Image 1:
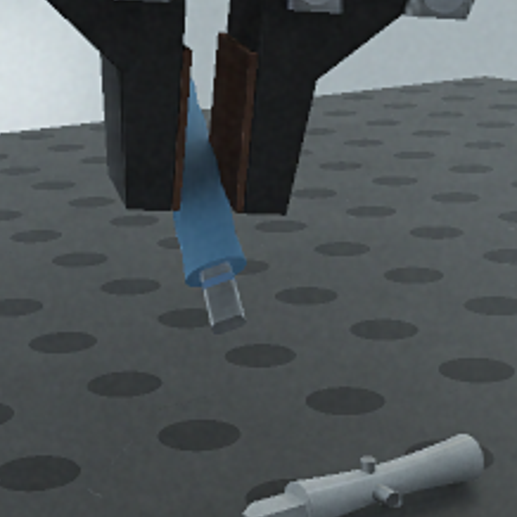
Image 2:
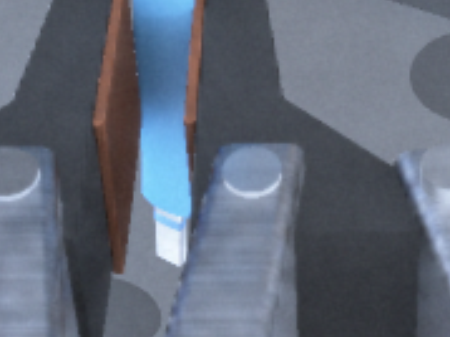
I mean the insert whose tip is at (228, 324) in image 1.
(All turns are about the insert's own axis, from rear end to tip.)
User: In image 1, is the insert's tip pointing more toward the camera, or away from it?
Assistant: toward

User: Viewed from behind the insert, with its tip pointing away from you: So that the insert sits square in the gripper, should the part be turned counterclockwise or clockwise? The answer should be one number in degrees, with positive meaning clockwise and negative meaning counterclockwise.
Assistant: -26
